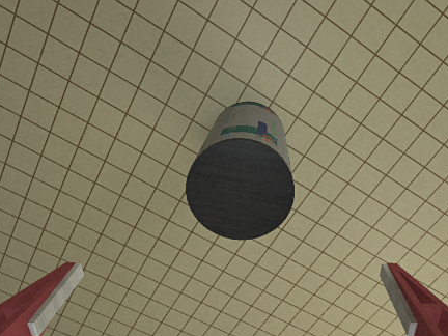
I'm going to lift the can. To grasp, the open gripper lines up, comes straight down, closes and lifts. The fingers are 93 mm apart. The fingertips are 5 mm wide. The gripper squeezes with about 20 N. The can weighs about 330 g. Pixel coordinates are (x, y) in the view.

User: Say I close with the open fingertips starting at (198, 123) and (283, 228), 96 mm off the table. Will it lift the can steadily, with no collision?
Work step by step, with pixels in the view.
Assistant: Way in: clear.
The fingers overlap it by 26 mm from their tips.
Width at the pads: 65 mm
Once gripped, the pads press on it head-on.
Weight: about 330 g
Center of mass: (245, 160), 1 mm horizontally from the middle of where it's gripped
The pads can hold that.
Answer: Yes
